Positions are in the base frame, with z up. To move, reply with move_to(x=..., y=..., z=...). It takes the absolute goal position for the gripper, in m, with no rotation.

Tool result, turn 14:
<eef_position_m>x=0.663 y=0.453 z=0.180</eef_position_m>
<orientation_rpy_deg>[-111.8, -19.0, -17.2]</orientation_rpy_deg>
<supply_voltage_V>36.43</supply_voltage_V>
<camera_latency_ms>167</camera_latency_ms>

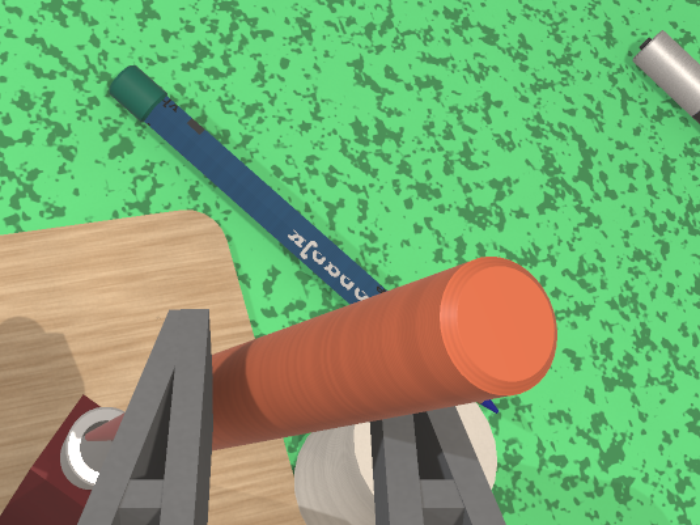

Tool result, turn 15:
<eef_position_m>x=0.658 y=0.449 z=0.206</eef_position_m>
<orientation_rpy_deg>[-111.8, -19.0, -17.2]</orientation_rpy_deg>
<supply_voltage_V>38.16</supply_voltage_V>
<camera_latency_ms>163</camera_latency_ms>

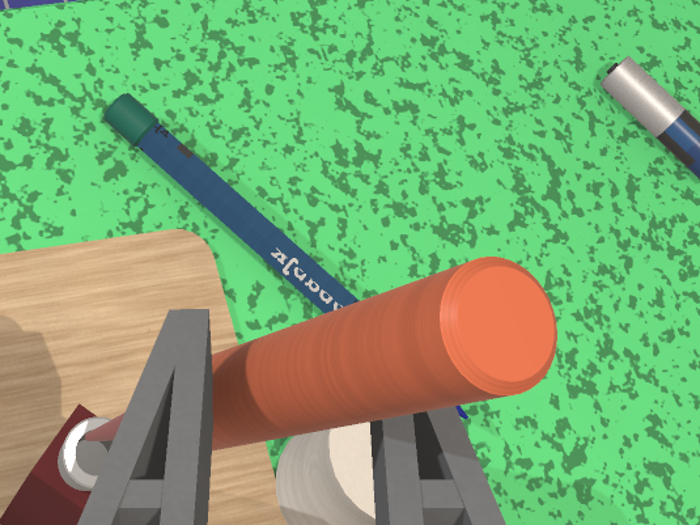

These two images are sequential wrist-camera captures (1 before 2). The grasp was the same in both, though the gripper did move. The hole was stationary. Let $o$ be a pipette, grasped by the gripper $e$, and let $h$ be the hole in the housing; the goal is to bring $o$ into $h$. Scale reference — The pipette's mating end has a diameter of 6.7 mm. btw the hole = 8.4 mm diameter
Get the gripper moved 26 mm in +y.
move_to(x=0.658, y=0.475, z=0.206)

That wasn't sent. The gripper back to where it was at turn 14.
move_to(x=0.663, y=0.453, z=0.180)
